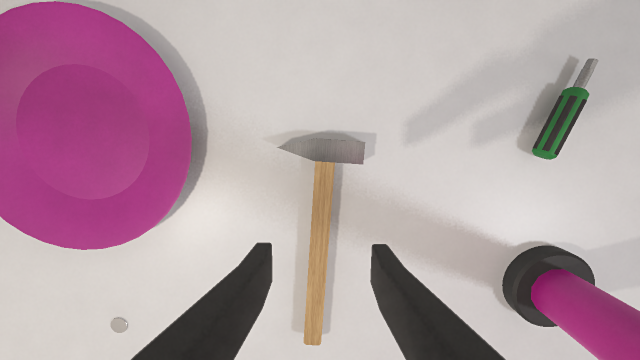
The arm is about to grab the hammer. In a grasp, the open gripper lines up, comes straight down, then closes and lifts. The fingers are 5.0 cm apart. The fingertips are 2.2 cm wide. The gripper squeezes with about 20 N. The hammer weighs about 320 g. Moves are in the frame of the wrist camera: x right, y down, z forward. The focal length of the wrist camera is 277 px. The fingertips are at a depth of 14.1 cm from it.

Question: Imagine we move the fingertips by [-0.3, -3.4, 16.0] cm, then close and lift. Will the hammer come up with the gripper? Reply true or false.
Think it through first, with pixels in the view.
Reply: Open fingertips: [294, 187] and [340, 188]
Their height above the table: 0.5 cm
Way in: clear.
The fingers overlap it by 1.2 cm from their tips.
Width at the pads: 2.2 cm
Once gripped, the pads press on it head-on.
Weight: about 320 g
Center of mass: [327, 165], 2.5 cm horizontally from the middle of where it's gripped
The pads can hold that.
Answer: true
